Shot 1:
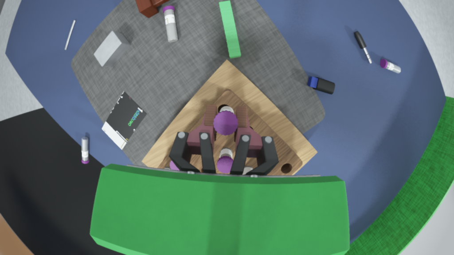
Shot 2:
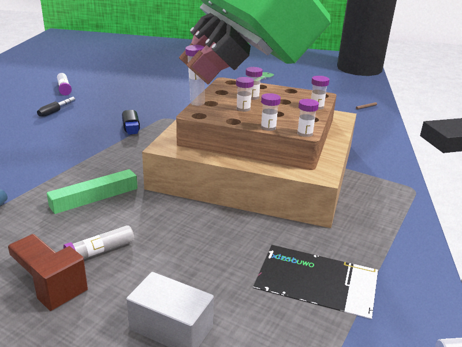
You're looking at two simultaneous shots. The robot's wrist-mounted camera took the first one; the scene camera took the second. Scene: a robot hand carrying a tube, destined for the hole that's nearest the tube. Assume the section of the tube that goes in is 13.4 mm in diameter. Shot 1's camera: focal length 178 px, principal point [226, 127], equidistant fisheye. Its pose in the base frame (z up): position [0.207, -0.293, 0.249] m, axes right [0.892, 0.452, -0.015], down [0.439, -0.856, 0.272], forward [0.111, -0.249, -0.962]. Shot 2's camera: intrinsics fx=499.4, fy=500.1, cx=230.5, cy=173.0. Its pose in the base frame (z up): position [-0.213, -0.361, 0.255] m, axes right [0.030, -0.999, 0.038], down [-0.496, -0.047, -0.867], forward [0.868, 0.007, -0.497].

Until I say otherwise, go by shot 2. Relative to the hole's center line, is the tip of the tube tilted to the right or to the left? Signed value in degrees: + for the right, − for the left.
3

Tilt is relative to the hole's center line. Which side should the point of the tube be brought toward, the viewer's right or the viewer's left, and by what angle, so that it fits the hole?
The viewer's left, 3°

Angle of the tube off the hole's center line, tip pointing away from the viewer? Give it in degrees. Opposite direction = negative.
1
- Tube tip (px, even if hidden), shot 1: [226, 112]
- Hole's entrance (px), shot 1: [224, 111]
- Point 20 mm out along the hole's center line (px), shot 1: [223, 115]
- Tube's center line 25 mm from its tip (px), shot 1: [226, 117]
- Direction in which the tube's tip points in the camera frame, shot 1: [0.01, -0.22, 0.98]
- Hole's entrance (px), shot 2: [199, 116]
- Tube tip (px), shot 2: [197, 103]
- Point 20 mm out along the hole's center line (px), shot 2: [199, 95]
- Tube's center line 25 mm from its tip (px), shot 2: [196, 77]
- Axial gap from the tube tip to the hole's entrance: 11.5 mm
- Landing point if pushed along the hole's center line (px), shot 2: [197, 115]
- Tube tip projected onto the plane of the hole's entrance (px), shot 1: [226, 110]
